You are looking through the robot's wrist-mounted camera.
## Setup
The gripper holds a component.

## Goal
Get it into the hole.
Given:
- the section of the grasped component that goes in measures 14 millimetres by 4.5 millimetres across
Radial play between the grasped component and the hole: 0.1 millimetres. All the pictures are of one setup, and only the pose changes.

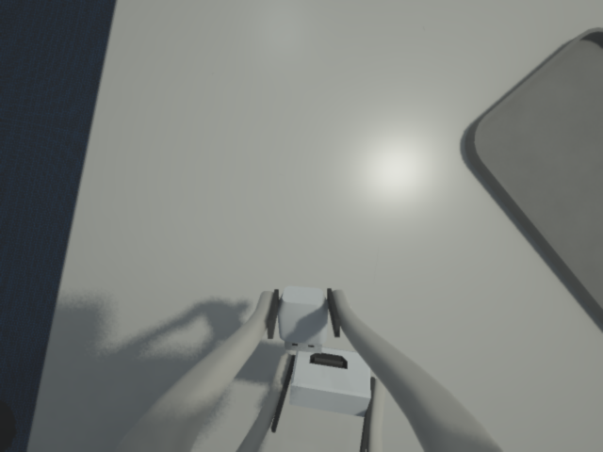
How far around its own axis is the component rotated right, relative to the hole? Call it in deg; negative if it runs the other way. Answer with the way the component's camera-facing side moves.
1
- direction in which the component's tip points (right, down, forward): [0.02, 0.80, 0.60]

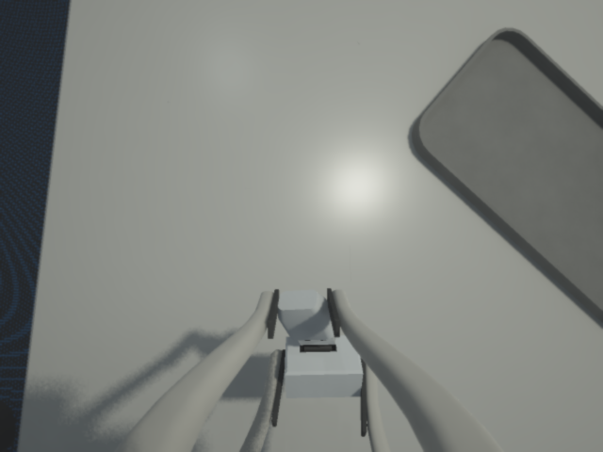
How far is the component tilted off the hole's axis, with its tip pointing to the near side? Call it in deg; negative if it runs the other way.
-14
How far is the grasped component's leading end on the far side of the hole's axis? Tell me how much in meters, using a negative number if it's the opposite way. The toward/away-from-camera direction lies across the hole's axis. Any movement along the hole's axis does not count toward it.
-0.002
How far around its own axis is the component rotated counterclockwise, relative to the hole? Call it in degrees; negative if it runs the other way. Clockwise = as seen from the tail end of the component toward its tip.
-9
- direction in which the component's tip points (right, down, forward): [0.27, 0.67, 0.69]

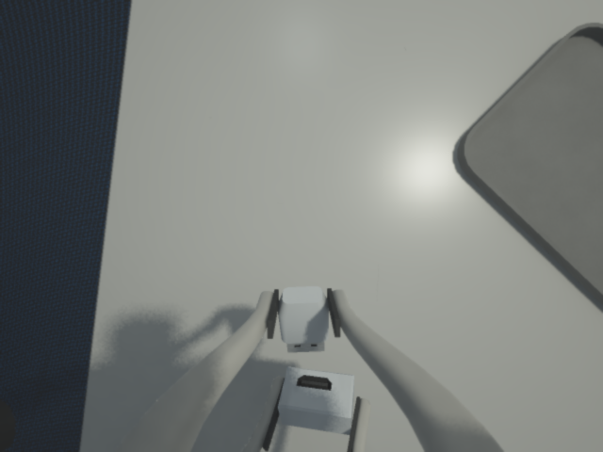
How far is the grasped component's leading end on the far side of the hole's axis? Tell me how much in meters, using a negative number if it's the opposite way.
0.000
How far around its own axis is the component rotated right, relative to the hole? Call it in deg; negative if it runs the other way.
11
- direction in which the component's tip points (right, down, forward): [0.05, 0.80, 0.59]

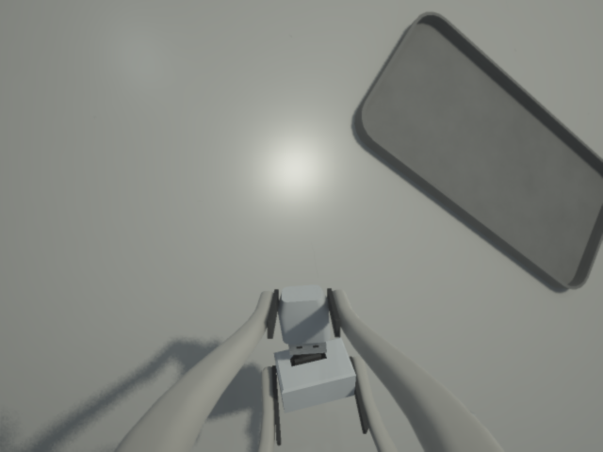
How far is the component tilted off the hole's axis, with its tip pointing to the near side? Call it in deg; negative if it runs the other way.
2
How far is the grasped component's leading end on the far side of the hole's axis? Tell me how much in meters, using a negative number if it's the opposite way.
-0.004
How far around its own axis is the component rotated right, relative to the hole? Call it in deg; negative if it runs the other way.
-13
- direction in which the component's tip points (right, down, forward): [0.09, 0.83, 0.55]

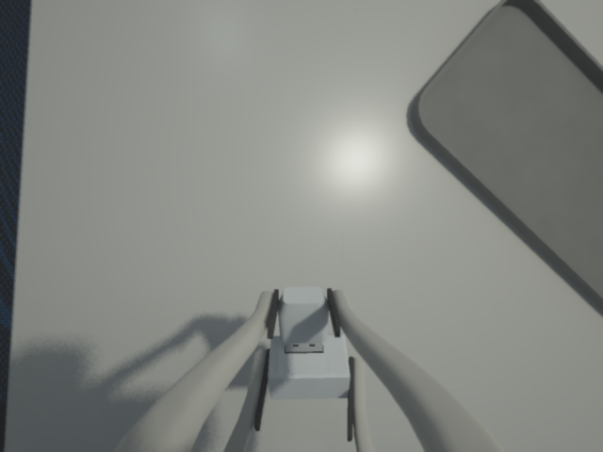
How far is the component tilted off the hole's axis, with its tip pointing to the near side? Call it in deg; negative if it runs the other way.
0
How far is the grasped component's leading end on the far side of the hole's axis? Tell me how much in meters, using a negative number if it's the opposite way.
0.000
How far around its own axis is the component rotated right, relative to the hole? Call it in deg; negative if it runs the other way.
0
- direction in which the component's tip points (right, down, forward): [0.02, 0.80, 0.60]

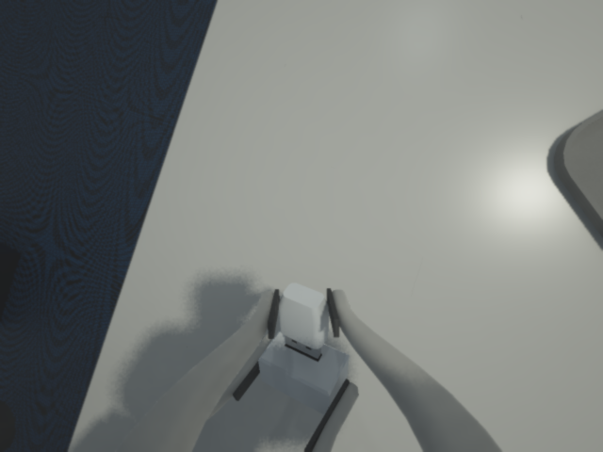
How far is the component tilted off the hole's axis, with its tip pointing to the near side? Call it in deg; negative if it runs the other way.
0
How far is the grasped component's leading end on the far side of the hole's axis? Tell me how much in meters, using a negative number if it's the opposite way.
0.000
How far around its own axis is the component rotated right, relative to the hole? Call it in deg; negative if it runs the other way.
0
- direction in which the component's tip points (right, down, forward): [0.02, 0.80, 0.61]

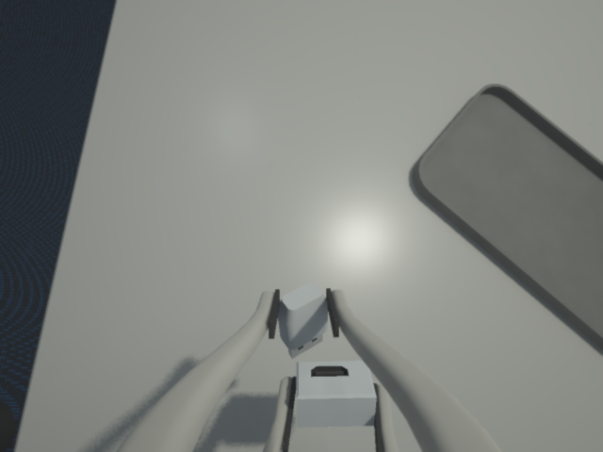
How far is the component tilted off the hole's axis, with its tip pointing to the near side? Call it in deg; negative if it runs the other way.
-15
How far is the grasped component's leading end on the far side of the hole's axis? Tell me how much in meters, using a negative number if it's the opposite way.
0.000
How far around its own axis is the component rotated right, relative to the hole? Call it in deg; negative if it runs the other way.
32
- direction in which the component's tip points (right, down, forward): [0.03, 0.78, 0.62]

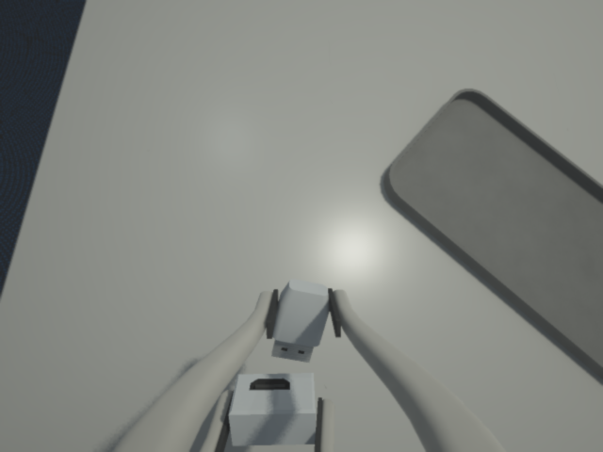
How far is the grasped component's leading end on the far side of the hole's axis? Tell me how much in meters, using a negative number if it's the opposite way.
0.002
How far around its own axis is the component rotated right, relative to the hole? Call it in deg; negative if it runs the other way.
0
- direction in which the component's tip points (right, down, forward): [-0.22, 0.91, 0.34]
